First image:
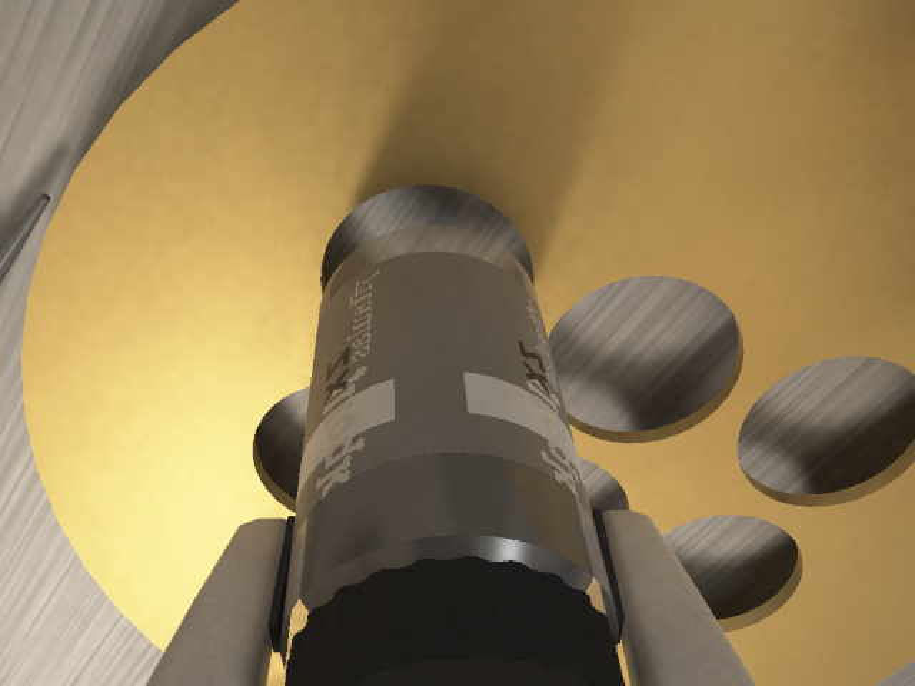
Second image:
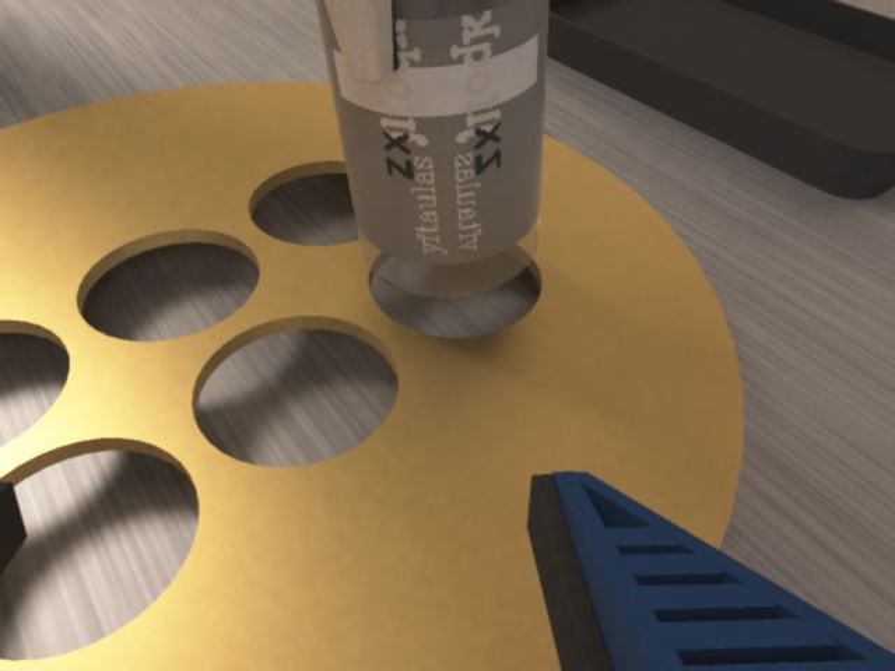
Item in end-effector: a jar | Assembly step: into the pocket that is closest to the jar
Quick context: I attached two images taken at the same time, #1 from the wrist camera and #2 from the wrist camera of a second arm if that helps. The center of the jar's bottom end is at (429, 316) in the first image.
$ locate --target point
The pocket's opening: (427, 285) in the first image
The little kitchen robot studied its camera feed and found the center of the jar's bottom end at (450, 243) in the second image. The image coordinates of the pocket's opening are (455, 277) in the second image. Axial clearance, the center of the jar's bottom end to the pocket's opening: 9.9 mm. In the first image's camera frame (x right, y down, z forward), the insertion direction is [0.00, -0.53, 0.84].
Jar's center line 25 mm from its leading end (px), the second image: (443, 146)
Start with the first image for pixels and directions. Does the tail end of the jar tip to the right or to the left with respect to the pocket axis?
Right
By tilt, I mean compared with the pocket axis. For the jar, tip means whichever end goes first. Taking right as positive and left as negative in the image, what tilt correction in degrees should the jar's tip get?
4°
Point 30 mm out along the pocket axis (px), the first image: (422, 373)
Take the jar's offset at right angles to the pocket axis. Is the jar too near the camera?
No
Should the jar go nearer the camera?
Yes
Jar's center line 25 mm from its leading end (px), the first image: (435, 403)
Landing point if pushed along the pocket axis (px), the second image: (449, 277)
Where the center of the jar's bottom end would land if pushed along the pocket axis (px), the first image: (430, 290)
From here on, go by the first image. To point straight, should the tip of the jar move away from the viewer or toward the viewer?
away
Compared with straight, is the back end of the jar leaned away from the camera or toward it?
Away from the camera
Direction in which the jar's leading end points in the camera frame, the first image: [-0.06, -0.58, 0.81]
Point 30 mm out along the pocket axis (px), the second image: (458, 164)
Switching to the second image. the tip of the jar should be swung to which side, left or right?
left
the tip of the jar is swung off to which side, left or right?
right
